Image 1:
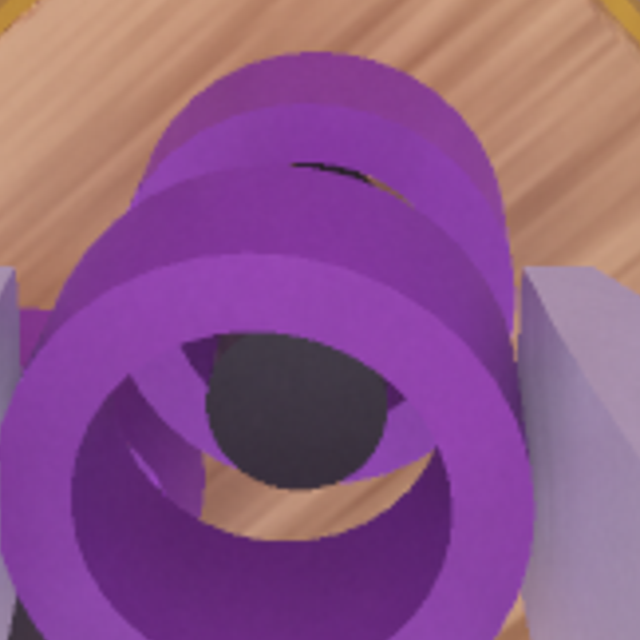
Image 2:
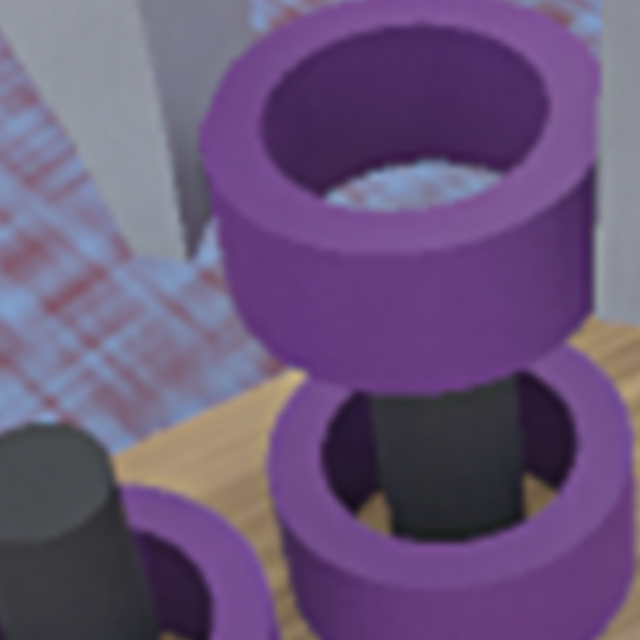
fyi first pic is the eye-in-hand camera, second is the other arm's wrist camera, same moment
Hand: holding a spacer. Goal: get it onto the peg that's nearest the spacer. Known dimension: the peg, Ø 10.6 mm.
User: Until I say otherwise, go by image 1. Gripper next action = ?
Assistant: It's lined up and straight, so push it straight on.
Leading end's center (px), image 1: (278, 390)
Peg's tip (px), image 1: (296, 407)
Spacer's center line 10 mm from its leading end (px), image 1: (264, 480)
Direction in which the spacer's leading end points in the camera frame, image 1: [0.08, -0.24, 0.97]
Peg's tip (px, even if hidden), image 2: (430, 294)
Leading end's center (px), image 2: (421, 254)
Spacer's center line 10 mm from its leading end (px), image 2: (408, 144)
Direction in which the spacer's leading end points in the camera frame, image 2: [0.05, 0.76, 0.65]
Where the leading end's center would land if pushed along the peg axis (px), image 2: (423, 274)
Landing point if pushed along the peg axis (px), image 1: (280, 375)
